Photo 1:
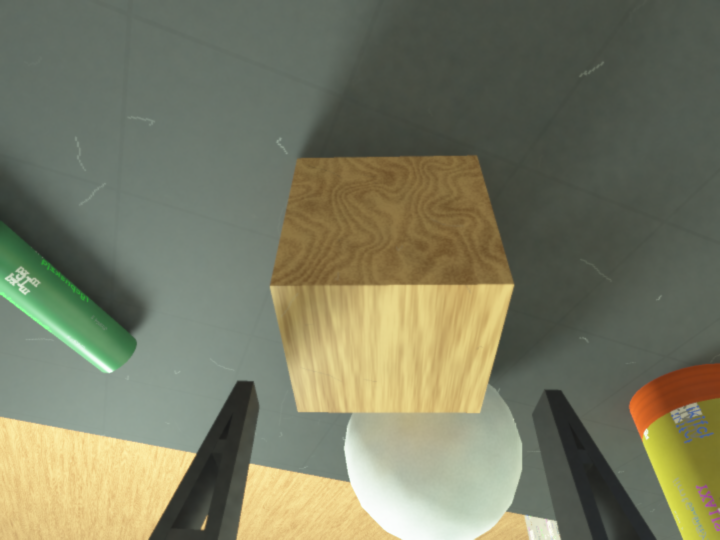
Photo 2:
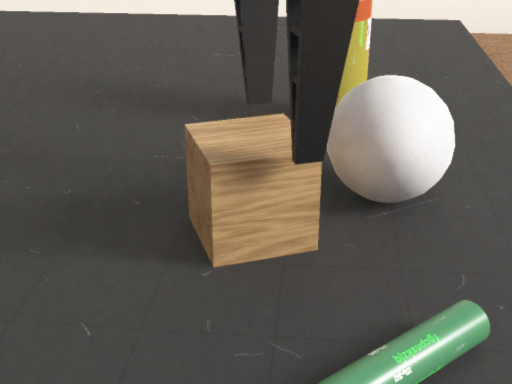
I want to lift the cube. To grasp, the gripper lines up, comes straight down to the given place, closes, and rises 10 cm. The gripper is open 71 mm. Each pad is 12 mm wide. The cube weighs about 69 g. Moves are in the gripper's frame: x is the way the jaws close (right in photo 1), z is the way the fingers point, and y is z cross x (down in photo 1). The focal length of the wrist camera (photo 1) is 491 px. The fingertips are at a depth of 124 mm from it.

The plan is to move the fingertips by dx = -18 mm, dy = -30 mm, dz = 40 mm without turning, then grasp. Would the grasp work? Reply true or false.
false

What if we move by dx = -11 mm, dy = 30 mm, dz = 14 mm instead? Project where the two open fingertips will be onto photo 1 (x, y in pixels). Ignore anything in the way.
(241, 406) and (467, 412)

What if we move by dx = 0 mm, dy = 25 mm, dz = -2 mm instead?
(266, 448) and (516, 455)

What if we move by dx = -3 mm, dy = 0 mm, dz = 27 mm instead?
(262, 312) and (505, 319)

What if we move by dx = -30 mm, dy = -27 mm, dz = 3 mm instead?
(107, 313) and (431, 322)

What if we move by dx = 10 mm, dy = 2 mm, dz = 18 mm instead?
(304, 341) and (556, 348)

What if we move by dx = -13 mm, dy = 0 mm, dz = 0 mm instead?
(205, 392) and (486, 400)

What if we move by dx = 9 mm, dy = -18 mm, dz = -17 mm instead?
(277, 422) and (628, 432)

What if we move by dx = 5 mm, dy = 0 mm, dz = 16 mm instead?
(284, 343) and (541, 350)
